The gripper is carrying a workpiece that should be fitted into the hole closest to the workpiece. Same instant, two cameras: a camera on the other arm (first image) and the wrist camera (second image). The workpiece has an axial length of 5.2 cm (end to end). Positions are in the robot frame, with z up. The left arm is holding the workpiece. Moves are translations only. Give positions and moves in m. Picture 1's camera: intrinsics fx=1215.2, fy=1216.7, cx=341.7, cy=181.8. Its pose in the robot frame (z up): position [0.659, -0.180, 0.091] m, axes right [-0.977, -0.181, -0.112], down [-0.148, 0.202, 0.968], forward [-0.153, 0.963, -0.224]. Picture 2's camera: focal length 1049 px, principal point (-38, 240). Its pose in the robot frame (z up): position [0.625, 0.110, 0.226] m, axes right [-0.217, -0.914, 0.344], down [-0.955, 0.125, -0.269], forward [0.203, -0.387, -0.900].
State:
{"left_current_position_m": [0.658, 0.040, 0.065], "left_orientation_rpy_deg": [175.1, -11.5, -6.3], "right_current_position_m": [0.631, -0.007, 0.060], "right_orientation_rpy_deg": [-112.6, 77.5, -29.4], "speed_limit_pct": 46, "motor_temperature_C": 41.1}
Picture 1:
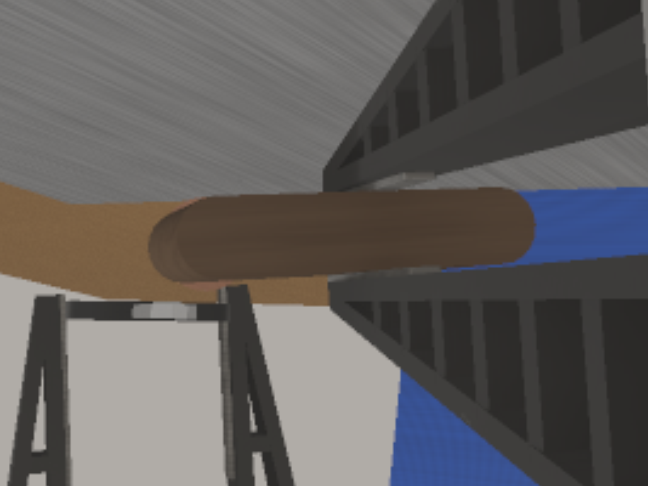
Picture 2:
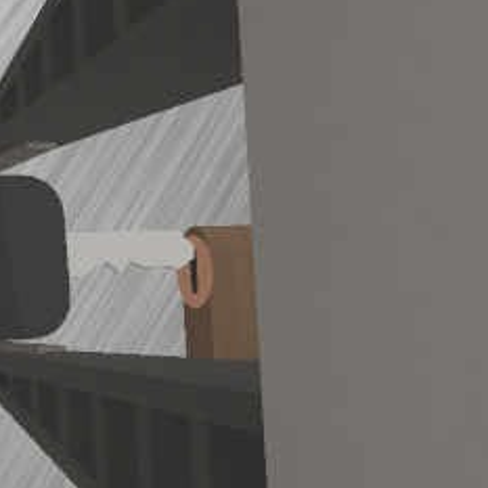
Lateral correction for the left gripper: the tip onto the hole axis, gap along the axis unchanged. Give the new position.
[0.657, 0.039, 0.055]
